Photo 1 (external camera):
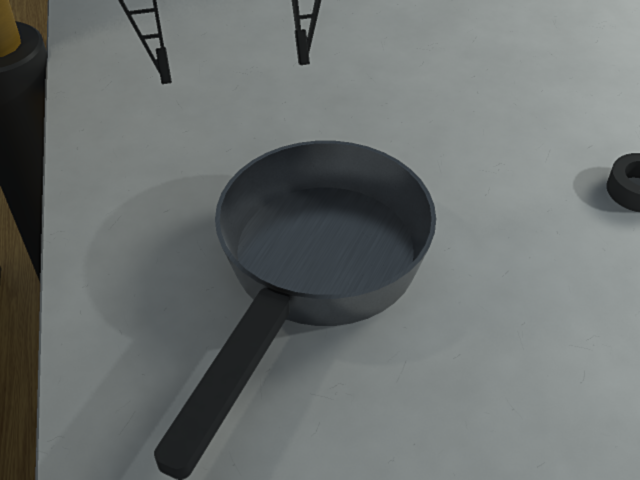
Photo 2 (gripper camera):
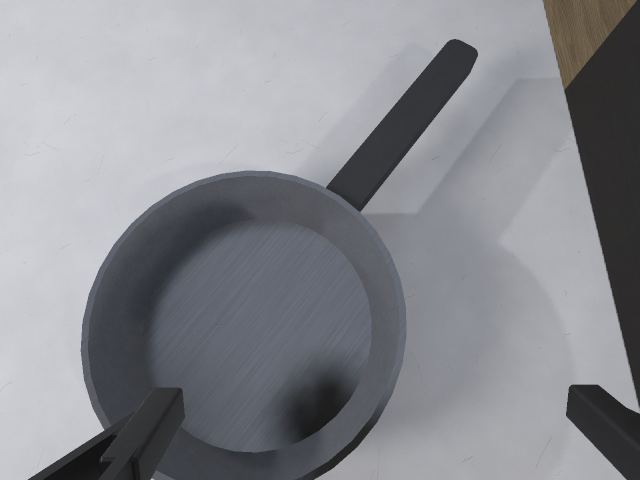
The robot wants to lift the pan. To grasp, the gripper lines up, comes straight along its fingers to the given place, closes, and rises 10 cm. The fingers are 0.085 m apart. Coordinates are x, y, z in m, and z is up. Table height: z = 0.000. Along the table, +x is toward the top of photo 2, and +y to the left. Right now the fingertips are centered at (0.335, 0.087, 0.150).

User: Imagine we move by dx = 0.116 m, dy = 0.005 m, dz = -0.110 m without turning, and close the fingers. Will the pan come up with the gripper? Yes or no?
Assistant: No

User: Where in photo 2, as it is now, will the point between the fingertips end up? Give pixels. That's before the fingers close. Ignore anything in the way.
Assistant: (335, 175)

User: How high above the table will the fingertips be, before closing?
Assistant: 0.040 m
